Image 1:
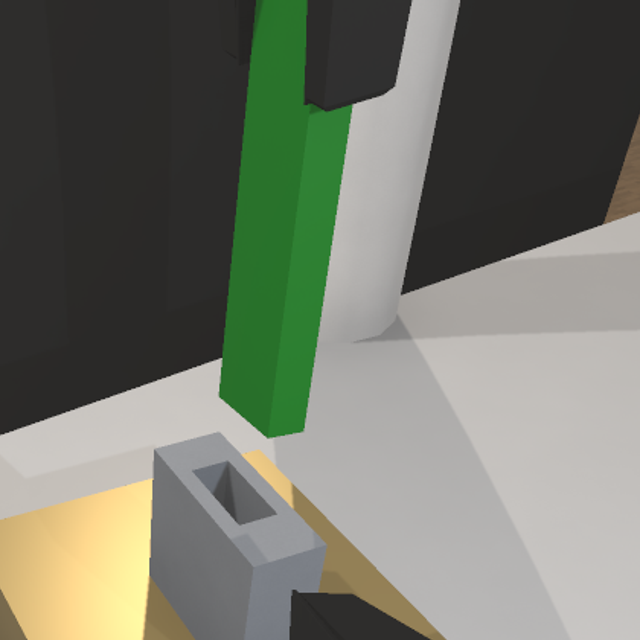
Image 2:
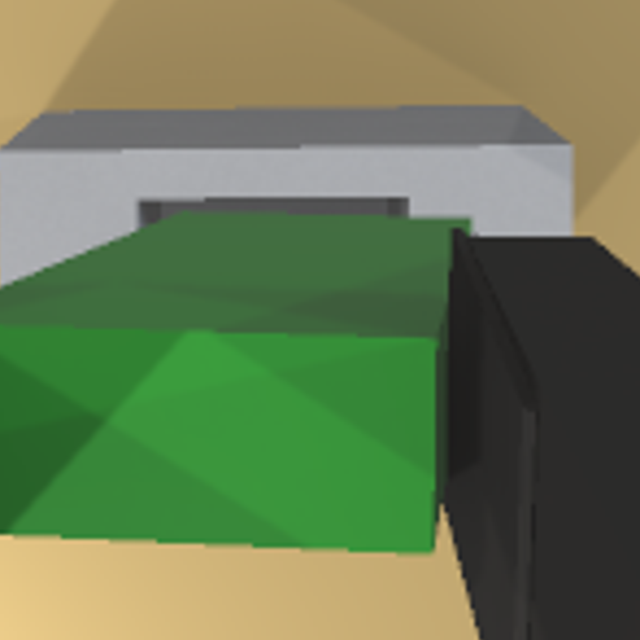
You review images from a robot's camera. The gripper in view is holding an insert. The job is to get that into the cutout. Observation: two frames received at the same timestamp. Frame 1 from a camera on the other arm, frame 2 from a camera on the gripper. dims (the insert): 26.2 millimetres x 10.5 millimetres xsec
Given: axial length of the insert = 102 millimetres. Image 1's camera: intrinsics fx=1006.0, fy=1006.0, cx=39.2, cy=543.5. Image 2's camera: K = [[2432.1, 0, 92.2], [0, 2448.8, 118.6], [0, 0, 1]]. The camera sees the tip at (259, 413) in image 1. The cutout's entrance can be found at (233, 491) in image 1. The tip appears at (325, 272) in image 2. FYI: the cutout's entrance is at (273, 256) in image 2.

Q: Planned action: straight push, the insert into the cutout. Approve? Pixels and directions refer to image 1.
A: Not yet. Swing the insert's tail end 7° toward the camera, pivoting on its tip. Shift the insert 4.7 mm left and 2.5 mm away from the camera. Then slide it straight in.
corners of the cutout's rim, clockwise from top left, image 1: (191, 470), (228, 460), (277, 514), (239, 525)
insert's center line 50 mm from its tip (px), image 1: (282, 222)
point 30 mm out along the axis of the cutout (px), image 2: (273, 303)
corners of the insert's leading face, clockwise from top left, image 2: (183, 211), (471, 217), (469, 334), (181, 326)
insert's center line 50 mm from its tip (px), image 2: (271, 329)
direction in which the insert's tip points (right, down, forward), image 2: [0.17, -0.02, 0.99]
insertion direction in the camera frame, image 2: [0.07, -0.08, 0.99]
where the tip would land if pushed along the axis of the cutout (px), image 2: (319, 231)
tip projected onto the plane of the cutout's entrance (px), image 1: (249, 498)
